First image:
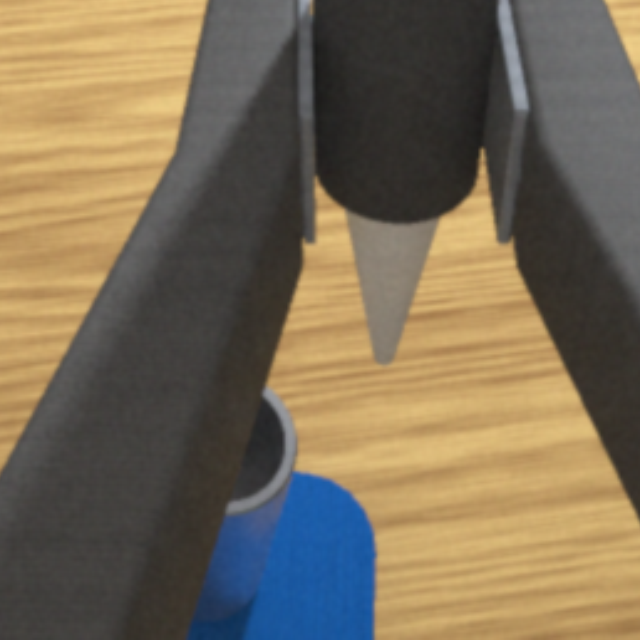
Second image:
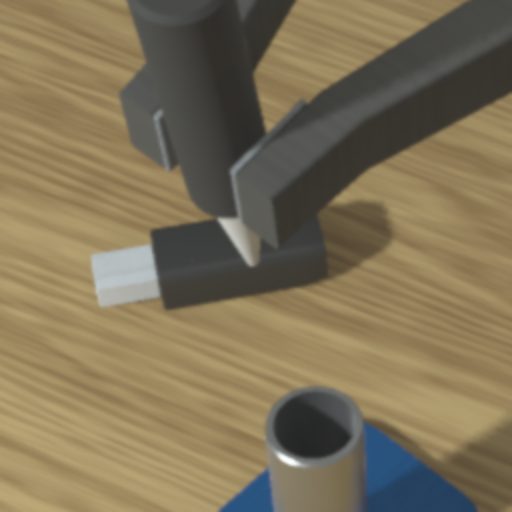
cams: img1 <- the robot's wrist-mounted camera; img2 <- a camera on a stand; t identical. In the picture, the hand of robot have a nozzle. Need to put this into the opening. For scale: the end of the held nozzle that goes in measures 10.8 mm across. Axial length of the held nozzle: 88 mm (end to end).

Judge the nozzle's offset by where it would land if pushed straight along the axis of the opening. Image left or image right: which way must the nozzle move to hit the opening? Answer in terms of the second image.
Image right
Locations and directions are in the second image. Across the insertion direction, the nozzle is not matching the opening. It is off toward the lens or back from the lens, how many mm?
Back from the lens, 13 mm.
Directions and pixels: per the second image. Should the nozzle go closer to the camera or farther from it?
Closer
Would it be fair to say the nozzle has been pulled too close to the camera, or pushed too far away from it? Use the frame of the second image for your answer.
pushed
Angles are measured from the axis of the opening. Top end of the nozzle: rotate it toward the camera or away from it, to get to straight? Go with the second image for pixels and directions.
Away
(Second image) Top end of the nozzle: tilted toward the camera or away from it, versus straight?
Toward
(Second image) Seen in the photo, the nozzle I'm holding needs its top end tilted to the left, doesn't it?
No
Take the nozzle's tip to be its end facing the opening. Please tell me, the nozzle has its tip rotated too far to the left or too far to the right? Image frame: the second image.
Too far to the right.
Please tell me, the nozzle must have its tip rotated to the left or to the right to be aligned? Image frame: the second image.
To the left.
